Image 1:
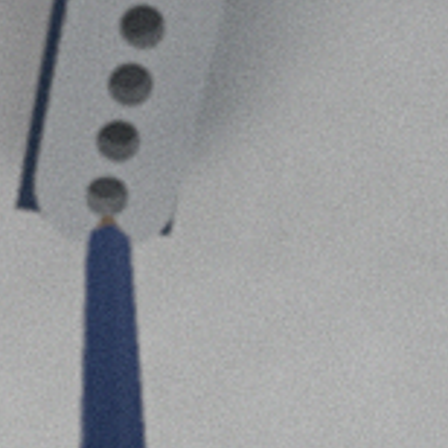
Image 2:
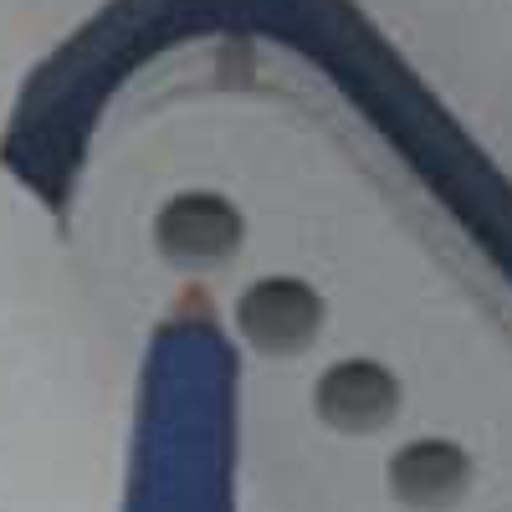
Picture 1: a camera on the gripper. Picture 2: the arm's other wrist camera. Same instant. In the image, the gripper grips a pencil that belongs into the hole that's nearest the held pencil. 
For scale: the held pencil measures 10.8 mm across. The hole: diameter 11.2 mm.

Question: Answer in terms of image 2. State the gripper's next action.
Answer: It's lined up and straight, so slide it straight in.
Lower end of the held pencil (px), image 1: (107, 212)
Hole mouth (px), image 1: (106, 196)
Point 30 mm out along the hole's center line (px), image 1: (107, 236)
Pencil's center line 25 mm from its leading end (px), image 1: (108, 248)
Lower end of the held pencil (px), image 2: (196, 273)
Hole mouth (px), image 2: (199, 233)
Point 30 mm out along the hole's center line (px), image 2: (191, 336)
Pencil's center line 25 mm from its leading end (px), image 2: (188, 366)
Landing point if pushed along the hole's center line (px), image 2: (199, 233)
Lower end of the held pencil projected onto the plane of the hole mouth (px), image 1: (106, 196)

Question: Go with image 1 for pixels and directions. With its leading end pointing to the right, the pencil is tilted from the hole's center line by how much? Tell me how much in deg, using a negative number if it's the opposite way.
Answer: 0

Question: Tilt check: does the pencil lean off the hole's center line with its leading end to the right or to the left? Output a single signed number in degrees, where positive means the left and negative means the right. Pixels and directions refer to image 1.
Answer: 0
